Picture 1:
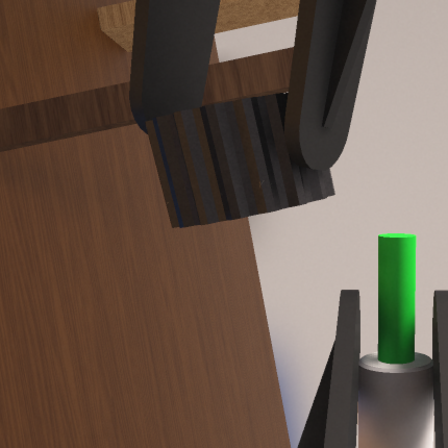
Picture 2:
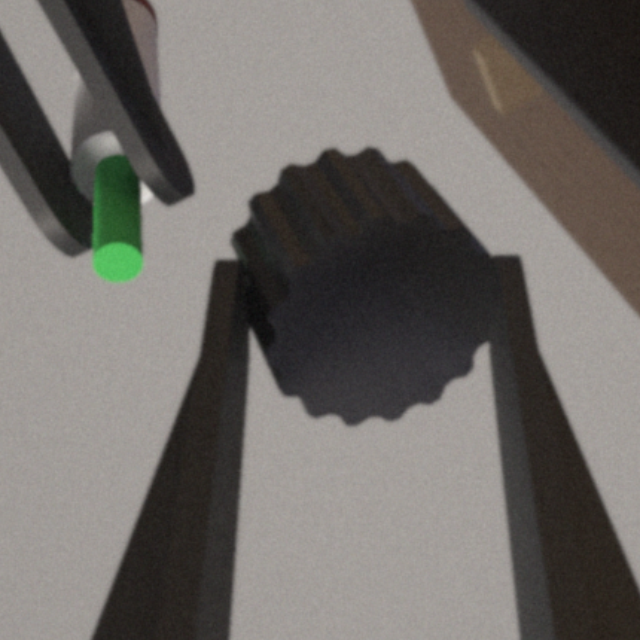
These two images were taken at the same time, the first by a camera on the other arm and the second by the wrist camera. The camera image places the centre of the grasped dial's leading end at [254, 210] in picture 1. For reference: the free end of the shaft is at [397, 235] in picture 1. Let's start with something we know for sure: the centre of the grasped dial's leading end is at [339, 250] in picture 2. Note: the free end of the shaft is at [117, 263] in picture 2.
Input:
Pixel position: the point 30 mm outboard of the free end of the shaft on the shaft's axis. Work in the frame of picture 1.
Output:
[398, 70]

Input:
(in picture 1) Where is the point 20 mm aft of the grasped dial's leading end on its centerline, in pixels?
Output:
[231, 111]

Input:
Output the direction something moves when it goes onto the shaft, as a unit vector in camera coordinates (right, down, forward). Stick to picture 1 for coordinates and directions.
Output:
[-0.01, 0.98, 0.20]

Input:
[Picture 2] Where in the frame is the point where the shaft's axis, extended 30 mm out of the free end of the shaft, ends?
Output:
[118, 406]

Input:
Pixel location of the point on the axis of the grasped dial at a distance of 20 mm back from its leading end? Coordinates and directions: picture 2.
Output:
[385, 322]

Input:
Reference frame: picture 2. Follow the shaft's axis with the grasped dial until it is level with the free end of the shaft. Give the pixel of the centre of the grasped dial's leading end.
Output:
[336, 236]

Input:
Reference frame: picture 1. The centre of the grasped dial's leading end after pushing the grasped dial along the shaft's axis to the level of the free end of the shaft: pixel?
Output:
[255, 226]

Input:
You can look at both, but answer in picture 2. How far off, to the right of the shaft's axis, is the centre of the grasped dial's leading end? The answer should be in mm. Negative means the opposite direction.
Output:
32

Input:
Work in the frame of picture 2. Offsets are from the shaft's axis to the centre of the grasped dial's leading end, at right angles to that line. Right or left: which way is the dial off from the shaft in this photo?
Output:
It's off to the right.

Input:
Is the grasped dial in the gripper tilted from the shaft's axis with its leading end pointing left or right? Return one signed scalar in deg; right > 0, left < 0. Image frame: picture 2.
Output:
-10

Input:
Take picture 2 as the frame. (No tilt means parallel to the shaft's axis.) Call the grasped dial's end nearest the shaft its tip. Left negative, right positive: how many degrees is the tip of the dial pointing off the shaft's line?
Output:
-10°

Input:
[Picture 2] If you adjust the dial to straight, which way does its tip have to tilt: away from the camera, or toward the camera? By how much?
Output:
Toward the camera, 6 degrees

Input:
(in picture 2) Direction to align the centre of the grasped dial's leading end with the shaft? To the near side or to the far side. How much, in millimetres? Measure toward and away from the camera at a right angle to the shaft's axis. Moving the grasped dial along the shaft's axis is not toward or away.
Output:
0 mm
